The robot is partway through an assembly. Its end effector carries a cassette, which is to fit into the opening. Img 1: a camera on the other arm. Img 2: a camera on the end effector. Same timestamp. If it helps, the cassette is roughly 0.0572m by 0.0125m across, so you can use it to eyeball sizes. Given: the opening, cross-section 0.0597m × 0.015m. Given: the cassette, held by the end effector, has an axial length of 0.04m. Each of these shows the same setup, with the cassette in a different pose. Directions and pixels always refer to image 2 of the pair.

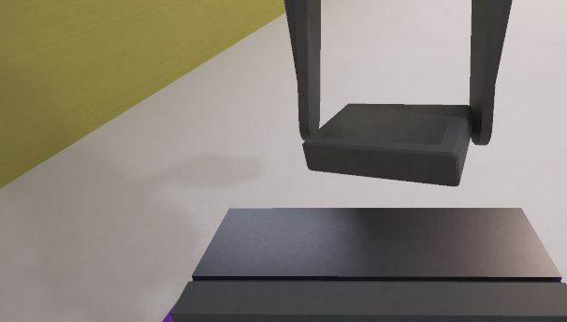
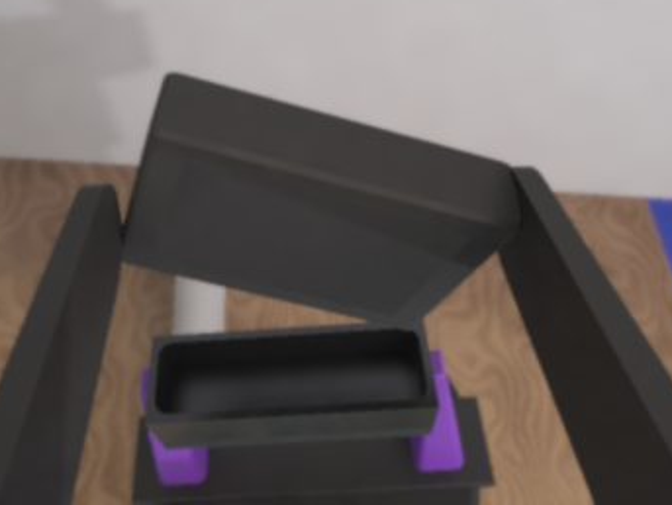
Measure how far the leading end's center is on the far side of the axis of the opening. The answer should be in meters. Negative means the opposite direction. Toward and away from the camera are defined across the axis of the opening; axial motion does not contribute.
0.006
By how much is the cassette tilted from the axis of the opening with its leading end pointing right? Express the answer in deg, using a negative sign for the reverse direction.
-21.4
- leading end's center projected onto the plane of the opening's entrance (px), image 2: (286, 340)

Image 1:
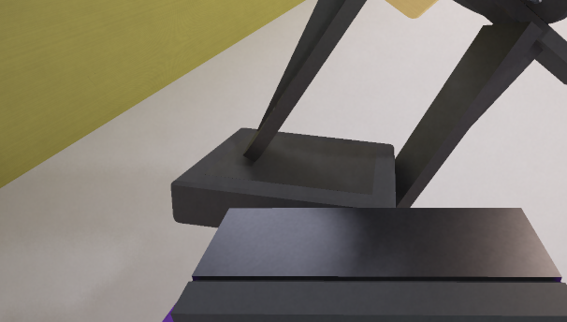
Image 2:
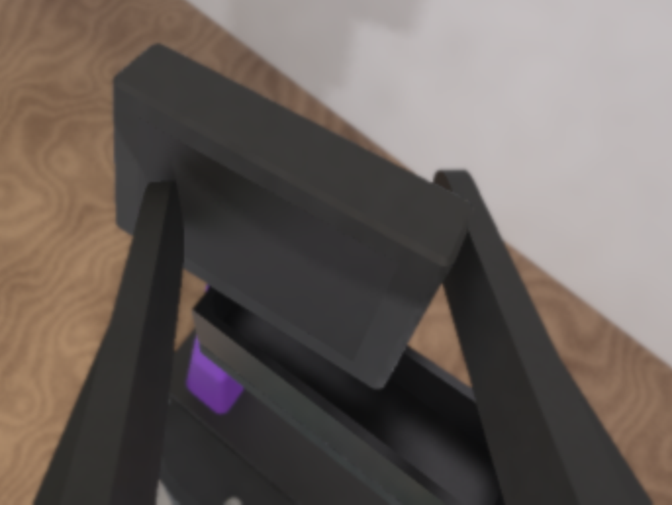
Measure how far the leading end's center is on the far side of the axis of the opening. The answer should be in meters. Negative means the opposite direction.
0.012
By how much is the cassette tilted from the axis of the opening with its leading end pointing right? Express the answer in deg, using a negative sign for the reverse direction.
-7.1
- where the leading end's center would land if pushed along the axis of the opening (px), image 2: (254, 294)
